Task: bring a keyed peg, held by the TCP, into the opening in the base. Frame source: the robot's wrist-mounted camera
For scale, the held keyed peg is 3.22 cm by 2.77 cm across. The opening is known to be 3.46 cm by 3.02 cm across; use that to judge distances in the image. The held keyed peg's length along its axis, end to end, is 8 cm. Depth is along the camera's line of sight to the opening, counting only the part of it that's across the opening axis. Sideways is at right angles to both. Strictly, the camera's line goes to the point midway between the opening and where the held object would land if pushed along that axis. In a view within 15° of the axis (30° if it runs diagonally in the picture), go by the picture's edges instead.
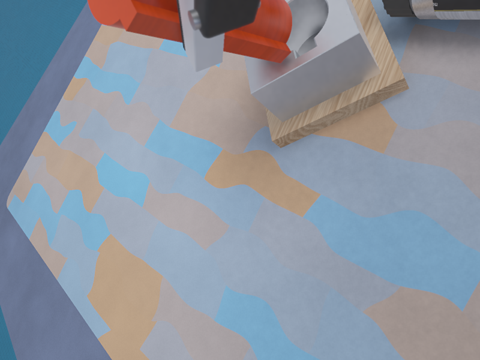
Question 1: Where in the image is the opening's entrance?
(297, 21)
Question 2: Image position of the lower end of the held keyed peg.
(266, 27)
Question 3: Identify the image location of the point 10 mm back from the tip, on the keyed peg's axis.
(253, 22)
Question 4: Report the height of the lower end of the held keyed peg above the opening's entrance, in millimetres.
9.1 mm
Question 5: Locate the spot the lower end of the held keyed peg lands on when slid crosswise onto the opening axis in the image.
(288, 8)
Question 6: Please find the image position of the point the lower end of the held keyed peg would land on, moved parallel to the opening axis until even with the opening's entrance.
(276, 39)
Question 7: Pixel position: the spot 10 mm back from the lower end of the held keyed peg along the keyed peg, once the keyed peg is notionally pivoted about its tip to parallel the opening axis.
(255, 13)
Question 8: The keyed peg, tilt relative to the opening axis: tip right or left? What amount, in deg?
right, 18°
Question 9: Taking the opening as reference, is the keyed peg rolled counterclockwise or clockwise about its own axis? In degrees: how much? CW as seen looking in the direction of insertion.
counterclockwise, 8°
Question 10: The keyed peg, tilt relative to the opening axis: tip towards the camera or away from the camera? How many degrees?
away, 18°
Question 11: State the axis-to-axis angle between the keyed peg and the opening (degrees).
25°
